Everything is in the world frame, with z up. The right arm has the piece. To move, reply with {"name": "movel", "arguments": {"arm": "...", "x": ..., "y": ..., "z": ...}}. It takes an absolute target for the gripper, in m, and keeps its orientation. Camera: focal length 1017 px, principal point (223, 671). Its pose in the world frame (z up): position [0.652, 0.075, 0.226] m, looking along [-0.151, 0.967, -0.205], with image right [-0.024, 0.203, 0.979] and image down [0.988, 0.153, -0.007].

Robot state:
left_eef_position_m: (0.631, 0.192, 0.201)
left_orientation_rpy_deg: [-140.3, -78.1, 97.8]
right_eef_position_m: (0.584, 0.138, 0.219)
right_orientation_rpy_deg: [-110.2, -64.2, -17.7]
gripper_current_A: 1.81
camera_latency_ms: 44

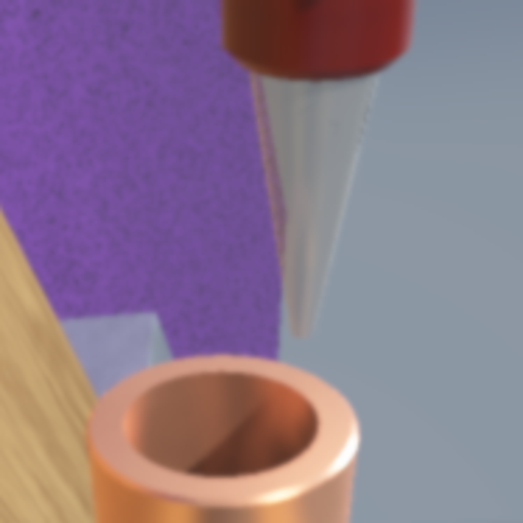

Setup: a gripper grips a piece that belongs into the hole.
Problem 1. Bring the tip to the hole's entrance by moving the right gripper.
{"name": "movel", "arguments": {"arm": "right", "x": 0.595, "y": 0.132, "z": 0.213}}
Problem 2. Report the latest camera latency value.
44 ms
